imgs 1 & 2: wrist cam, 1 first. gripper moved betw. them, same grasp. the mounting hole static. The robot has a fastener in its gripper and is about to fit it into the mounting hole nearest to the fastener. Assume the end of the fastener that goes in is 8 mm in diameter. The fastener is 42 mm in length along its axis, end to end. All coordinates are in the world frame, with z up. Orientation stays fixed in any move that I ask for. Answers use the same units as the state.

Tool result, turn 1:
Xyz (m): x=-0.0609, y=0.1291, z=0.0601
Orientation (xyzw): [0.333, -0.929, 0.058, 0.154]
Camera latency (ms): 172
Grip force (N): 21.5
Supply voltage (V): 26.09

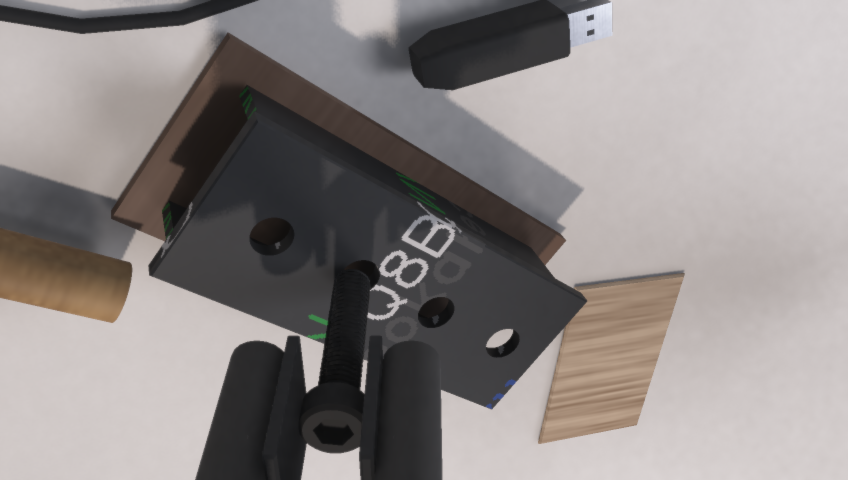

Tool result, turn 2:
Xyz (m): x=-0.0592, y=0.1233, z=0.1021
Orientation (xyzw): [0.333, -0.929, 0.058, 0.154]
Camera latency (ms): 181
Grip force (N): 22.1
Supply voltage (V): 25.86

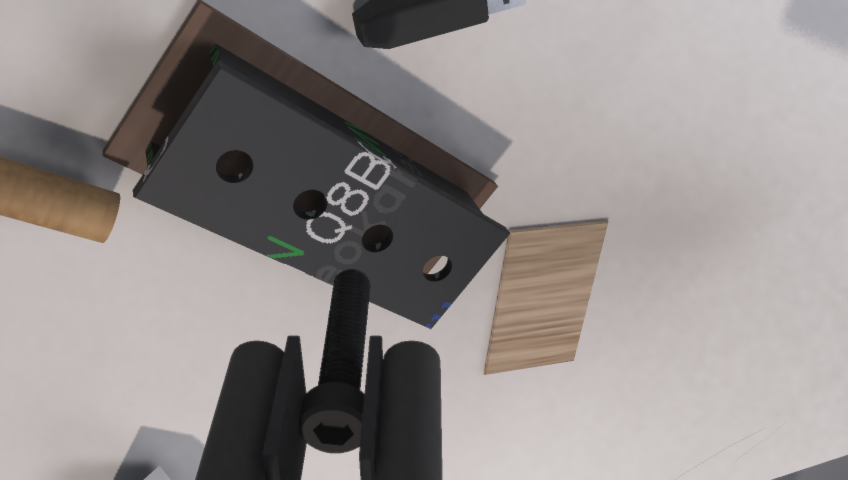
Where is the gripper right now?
x=-0.0592, y=0.1233, z=0.1021
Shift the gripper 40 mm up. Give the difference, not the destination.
x=0.0000, y=0.0000, z=0.0400
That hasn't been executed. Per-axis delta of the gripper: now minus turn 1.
x=0.0017, y=-0.0058, z=0.0420
